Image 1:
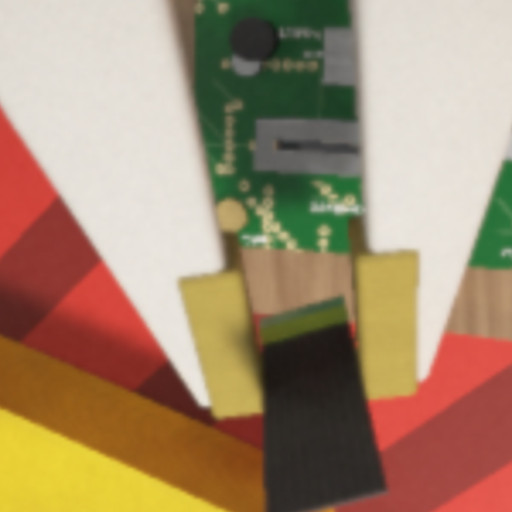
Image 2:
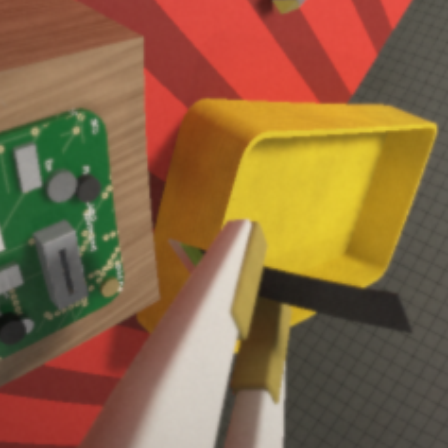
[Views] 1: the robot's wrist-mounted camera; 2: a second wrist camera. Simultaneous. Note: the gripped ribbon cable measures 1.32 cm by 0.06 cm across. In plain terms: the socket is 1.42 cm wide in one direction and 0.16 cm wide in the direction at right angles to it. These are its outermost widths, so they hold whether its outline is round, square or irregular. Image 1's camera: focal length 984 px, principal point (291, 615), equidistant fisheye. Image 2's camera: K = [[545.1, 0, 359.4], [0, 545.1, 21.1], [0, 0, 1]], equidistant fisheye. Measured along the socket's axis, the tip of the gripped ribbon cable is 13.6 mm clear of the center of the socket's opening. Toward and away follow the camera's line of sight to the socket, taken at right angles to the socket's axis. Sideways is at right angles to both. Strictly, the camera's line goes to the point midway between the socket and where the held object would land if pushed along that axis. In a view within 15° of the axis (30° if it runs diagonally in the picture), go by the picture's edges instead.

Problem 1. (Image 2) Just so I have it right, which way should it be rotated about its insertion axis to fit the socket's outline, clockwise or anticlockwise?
Clockwise

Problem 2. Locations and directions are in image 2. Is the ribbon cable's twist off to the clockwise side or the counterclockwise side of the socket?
counterclockwise

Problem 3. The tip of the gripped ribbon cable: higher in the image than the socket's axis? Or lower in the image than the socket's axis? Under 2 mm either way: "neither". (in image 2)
Higher

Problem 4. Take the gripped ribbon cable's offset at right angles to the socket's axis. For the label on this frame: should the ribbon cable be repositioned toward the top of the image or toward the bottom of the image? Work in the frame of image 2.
Bottom

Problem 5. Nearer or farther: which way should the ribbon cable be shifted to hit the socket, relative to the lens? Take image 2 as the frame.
Nearer

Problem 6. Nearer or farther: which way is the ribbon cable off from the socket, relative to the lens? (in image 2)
Farther

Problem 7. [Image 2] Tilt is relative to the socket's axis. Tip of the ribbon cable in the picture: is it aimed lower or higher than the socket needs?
lower

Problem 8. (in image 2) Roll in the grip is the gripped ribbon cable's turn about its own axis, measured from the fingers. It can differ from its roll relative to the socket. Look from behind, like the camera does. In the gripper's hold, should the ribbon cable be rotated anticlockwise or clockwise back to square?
It should be rotated clockwise by 10 degrees.
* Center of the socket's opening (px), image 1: (319, 147)
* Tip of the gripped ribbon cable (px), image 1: (302, 308)
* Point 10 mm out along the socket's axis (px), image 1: (303, 151)
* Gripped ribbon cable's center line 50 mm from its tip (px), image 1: (322, 477)
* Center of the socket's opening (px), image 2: (67, 273)
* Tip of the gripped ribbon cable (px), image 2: (181, 258)
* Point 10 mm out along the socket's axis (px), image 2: (90, 298)
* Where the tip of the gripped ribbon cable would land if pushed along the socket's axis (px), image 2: (146, 229)
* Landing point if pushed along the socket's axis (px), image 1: (322, 289)

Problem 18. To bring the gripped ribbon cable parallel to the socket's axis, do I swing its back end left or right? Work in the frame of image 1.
Left
